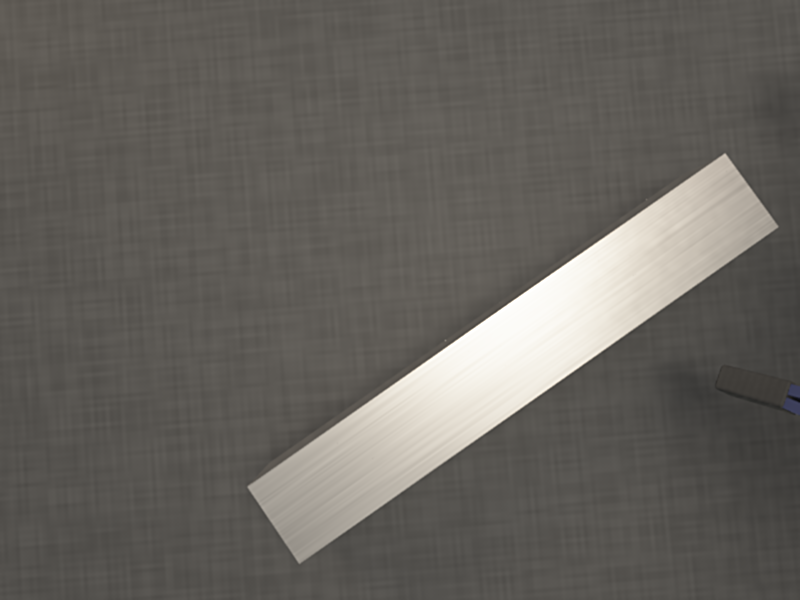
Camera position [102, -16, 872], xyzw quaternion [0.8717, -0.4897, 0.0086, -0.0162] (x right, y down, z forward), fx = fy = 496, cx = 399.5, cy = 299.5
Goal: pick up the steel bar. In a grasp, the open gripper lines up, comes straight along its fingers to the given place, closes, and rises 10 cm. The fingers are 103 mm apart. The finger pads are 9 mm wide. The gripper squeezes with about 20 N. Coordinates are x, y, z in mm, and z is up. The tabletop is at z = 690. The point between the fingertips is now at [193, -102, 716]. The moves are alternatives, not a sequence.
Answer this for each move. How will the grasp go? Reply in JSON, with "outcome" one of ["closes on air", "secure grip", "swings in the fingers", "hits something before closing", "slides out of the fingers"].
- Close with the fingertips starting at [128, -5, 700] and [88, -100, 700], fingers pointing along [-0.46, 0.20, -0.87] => {"outcome": "secure grip"}
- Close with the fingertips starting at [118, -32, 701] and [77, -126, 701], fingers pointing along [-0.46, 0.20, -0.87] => {"outcome": "secure grip"}
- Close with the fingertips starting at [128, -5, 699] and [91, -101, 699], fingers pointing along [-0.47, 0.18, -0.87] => {"outcome": "secure grip"}
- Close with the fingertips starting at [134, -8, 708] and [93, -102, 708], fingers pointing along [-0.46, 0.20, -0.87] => {"outcome": "secure grip"}
